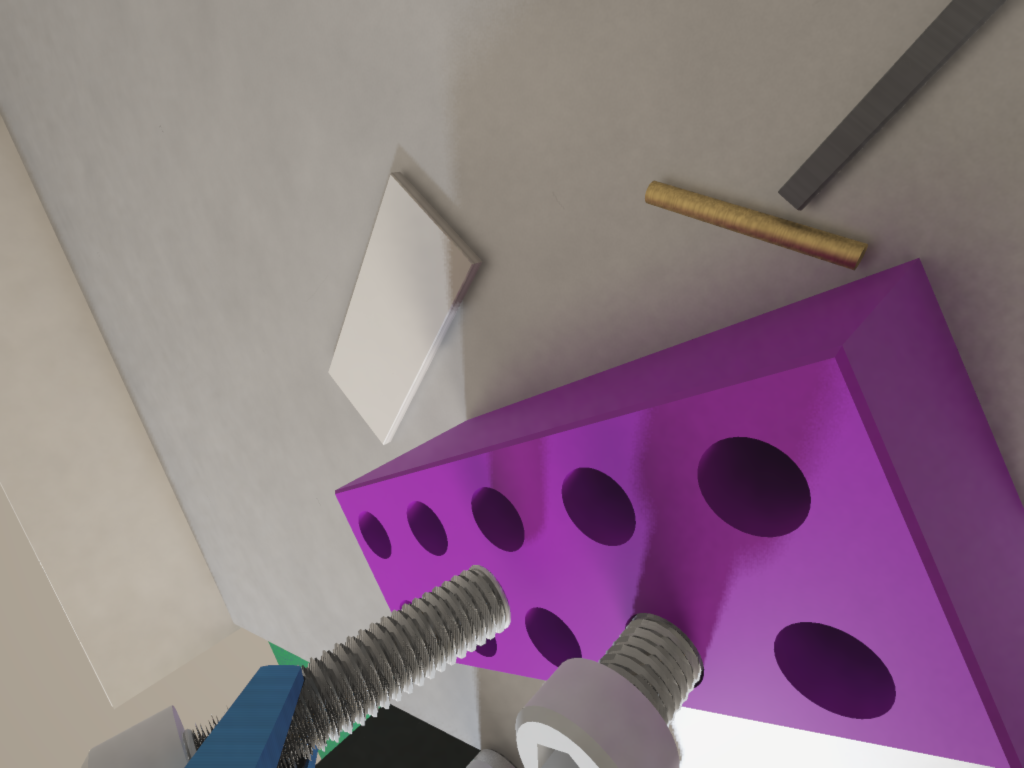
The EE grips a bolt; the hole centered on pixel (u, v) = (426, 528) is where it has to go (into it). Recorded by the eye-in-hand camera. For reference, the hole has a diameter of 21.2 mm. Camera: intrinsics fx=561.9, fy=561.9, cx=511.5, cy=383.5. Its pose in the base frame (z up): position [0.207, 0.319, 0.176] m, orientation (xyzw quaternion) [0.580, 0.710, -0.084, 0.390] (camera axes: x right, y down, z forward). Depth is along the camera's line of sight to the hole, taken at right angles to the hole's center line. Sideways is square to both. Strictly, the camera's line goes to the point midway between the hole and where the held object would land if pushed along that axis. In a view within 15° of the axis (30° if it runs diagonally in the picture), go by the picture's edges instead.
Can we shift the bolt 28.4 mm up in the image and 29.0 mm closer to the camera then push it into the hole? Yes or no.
No. That move goes the wrong way. Tilt the bolt's rear end 8 degrees down in the image and 7 degrees closer to the camera, pivoting on its leading end. Move the bolt 28.4 mm up in the image and 29.0 mm farther from the camera. Then push it straight in.
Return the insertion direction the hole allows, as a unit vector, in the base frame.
[0.00, 0.00, -1.00]
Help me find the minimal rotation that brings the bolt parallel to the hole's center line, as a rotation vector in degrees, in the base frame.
[-10, -1, 0]
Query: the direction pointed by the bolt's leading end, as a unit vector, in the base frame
[-0.01, 0.18, -0.98]
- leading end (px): (491, 595)
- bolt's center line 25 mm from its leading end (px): (415, 642)
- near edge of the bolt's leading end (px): (502, 588)
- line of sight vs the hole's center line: 62 degrees
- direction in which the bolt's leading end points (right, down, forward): [0.78, -0.28, 0.56]
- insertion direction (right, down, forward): [0.65, -0.33, 0.68]
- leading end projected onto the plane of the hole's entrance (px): (515, 574)
